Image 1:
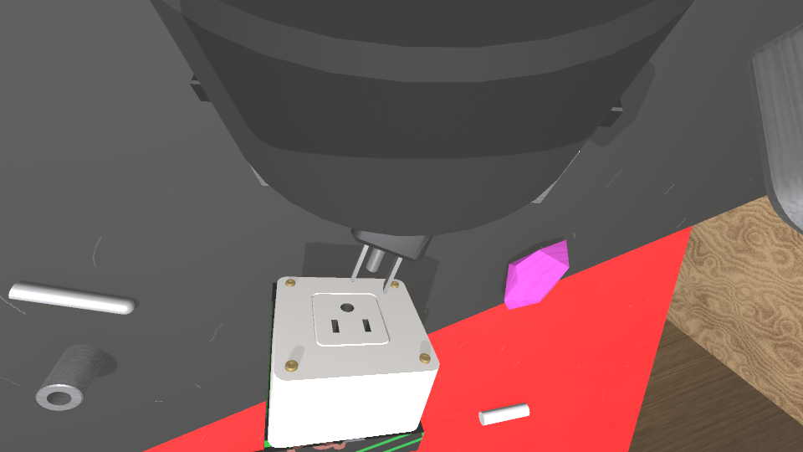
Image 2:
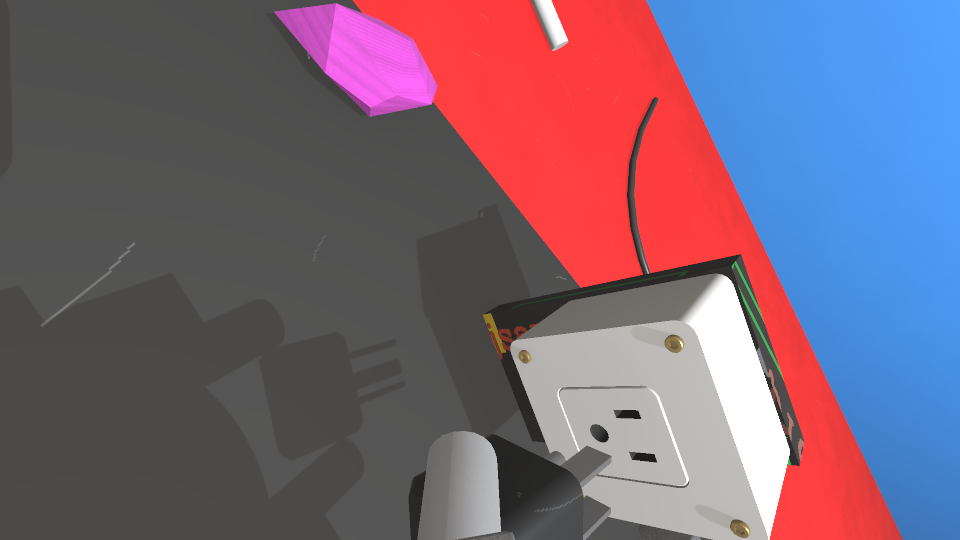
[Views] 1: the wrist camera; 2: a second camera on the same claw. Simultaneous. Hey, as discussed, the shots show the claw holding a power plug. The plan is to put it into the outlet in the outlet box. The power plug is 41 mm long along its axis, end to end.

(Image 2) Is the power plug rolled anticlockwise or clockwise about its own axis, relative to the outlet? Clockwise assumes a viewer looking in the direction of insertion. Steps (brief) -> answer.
Across its tip, its midline runs from [552, 455] to [611, 484]
Matched to the outlet, that would run from [553, 465] to [610, 474]
So it's rolled about 17° clockwise
Answer: clockwise
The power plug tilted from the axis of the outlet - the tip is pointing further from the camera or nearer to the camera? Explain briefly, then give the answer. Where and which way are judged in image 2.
Tip at [580, 469]
20 mm back along its center line: [526, 512]
If it were straight, that would be at [533, 530]
The difference has a component of 6.0 px nearer to the camera
At about 2.69 px/mm, that's 6.0 / 2.69 = 2.2 mm
Its tail end leans asin(2.2 / 20) = 6° that way, so its tip points further from the camera
Answer: further
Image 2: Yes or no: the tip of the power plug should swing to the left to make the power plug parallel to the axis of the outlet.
yes
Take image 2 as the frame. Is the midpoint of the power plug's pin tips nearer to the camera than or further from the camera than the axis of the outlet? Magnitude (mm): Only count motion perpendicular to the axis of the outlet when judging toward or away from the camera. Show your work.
Image 2: tip at [580, 469], outlet at [617, 434]
Image 1: tip at [369, 276], outlet at [349, 316]
Let g be the gap along the axis, d the offset away from image 2's camera, and s the offset to the right in image 2
s ≈ -2.1 mm
In image 2 it looks 12.0 mm out along the axis: 0.7 g + 0.71 d + 0.01 s = 12.0
In image 1 it looks 4.8 mm across the axis (right is positive): -0.85 d - 0.52 s = 4.8
Solving: g = 21.6 mm, d = -4.4 mm
Answer: 4.4 mm nearer
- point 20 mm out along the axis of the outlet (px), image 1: [357, 276]
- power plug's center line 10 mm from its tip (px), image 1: [379, 255]
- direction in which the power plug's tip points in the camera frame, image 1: [-0.38, 0.86, 0.33]
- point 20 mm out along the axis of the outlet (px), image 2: [583, 481]
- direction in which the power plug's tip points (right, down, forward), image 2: [0.71, -0.13, 0.69]
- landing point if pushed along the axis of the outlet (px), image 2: [618, 420]
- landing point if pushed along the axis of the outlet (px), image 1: [360, 319]
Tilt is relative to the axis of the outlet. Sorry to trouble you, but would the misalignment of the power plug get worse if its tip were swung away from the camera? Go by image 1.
No
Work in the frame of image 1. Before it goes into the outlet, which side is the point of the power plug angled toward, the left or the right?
It's angled toward the left.
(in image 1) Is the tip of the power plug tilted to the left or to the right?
The tip is tilted to the left.
